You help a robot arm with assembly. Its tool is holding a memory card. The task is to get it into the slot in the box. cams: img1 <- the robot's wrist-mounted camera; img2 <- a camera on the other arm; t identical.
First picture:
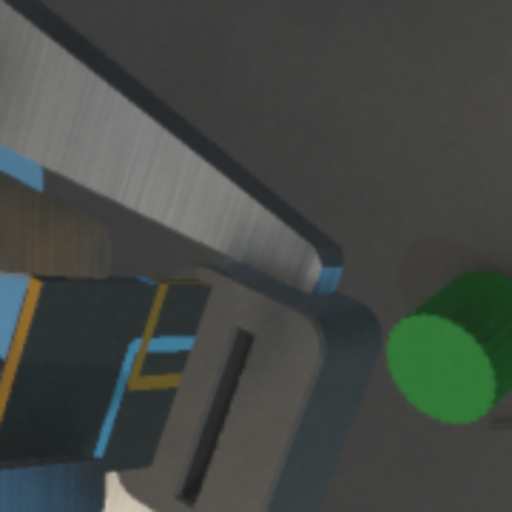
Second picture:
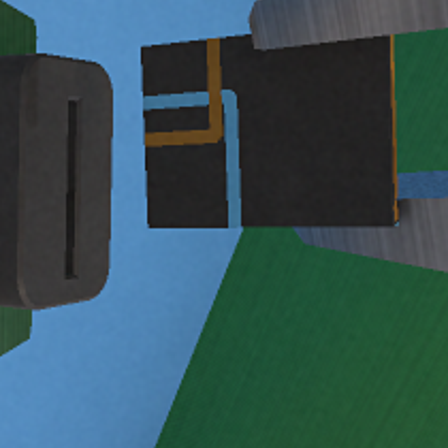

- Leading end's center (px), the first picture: (175, 374)
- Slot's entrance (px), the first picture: (214, 417)
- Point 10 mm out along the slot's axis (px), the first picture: (170, 426)
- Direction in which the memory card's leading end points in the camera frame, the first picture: [0.63, -0.05, 0.78]
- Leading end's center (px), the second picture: (147, 137)
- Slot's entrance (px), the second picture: (73, 188)
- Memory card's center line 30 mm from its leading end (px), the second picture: (376, 124)
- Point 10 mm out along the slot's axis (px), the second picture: (137, 190)
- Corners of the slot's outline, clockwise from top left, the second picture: (70, 99), (80, 100), (77, 274), (67, 275)
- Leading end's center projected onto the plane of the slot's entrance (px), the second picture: (72, 137)
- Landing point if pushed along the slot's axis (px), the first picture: (227, 366)
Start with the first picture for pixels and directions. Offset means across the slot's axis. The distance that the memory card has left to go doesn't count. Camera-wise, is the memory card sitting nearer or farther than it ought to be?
nearer
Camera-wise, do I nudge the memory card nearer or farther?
farther
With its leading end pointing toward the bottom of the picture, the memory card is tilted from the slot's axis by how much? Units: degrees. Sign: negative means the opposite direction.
+3
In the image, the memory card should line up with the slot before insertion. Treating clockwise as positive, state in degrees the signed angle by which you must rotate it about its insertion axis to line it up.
+2°
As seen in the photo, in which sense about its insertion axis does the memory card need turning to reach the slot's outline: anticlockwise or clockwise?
clockwise
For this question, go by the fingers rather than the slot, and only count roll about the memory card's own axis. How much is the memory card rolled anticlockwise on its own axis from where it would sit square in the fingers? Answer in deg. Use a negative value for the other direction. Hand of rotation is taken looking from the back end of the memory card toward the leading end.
-22
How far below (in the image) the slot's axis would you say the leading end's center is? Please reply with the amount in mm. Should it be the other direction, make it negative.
-6.2
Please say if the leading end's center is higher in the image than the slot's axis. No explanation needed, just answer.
Yes
